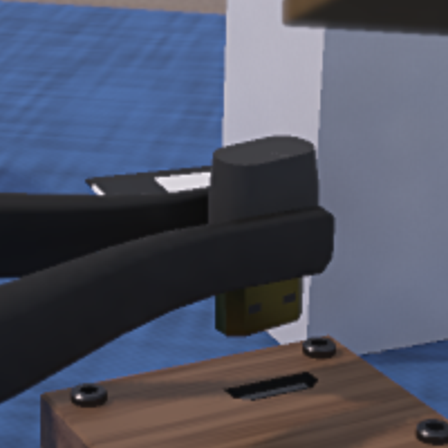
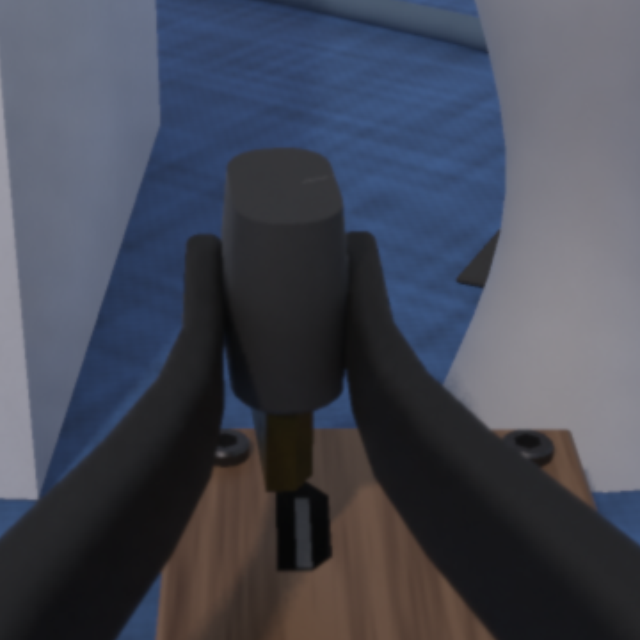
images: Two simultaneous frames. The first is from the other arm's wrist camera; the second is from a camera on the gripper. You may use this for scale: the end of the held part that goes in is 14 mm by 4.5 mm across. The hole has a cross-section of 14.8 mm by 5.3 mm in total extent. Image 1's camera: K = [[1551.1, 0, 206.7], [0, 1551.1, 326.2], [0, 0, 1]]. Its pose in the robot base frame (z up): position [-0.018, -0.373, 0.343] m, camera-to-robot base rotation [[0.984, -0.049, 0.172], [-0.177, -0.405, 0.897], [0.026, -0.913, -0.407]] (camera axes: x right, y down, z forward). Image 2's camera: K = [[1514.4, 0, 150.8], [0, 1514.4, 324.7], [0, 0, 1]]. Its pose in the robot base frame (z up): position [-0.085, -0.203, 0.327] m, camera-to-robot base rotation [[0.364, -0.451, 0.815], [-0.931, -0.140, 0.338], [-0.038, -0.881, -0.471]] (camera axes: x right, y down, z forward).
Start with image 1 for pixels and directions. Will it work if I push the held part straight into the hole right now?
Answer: Not yet. Twist the held part 6.0° clockwise, as seen from its top. Shift the held part 2.2 mm to the right and 1.2 mm toward the viewer. Then slide it straight in.
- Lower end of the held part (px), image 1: (262, 324)
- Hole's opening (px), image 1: (274, 387)
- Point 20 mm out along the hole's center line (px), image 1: (280, 263)
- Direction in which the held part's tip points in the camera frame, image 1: [0.01, 0.90, 0.43]
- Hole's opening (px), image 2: (303, 524)
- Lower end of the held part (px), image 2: (281, 447)
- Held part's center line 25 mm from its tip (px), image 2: (283, 207)
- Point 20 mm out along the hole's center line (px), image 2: (305, 344)
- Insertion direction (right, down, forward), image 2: [0.04, 0.88, 0.47]
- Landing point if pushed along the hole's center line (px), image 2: (281, 532)
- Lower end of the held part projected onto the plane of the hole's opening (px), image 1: (260, 383)

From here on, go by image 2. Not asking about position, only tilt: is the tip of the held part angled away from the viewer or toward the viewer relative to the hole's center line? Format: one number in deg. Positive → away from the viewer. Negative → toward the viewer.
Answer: 2.3
